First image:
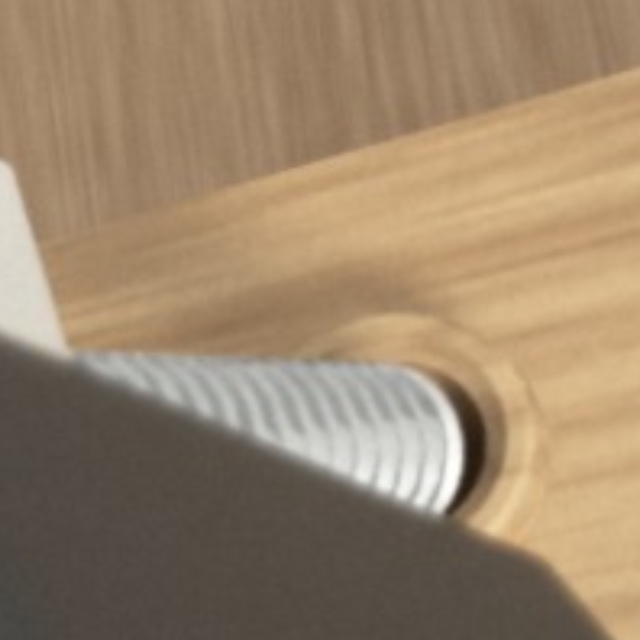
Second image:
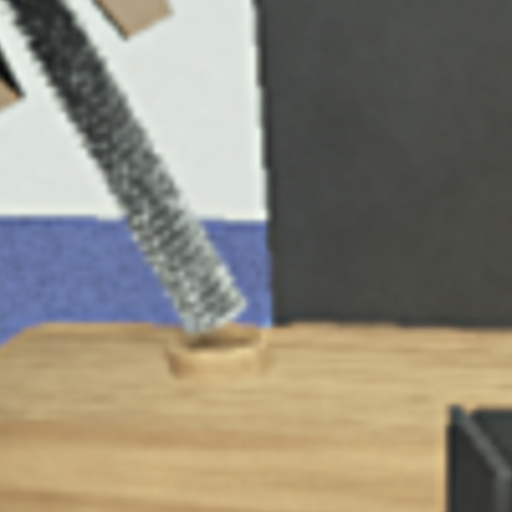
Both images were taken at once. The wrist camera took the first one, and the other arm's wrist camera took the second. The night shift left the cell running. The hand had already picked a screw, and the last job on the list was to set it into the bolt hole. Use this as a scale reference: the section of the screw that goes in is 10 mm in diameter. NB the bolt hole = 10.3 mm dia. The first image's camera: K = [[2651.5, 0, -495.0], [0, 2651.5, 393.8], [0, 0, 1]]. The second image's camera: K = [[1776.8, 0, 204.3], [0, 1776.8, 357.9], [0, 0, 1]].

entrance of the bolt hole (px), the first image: (385, 442)
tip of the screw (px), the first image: (387, 451)
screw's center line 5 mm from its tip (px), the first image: (331, 451)
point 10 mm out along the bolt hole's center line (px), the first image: (335, 393)
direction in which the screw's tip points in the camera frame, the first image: [0.80, 0.01, 0.60]
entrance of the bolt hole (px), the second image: (218, 338)
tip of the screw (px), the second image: (218, 318)
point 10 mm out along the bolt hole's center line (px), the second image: (214, 273)
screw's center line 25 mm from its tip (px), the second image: (134, 173)
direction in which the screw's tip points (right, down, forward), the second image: [0.48, 0.83, 0.28]
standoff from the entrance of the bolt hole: 4 mm
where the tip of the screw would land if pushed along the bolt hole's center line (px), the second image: (219, 341)
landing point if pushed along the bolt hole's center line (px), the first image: (404, 468)
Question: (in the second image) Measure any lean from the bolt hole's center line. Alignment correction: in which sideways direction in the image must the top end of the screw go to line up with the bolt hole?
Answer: Right
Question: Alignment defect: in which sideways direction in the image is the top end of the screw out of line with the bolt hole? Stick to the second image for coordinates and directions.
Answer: Left
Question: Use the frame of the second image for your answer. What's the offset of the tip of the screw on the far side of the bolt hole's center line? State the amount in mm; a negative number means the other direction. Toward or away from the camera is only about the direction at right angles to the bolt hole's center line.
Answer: -2
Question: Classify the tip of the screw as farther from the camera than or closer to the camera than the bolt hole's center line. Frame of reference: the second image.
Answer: closer
